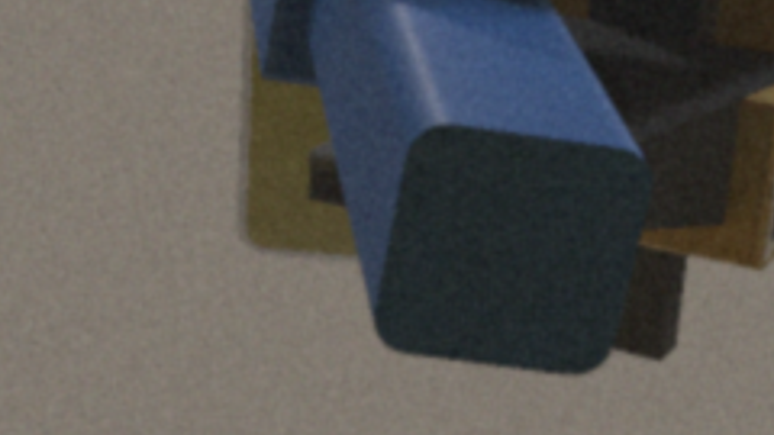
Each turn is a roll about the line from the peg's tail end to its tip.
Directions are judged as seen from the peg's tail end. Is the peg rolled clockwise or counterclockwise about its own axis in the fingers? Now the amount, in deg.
7 deg counterclockwise

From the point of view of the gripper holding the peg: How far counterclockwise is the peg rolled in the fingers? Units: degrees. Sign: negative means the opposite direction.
7

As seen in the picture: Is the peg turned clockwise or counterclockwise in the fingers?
Clockwise
